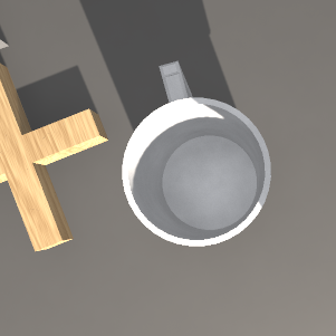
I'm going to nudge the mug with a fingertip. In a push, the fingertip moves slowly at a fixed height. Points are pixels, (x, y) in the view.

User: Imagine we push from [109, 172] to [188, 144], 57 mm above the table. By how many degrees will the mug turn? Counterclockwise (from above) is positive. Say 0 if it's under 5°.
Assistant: -35
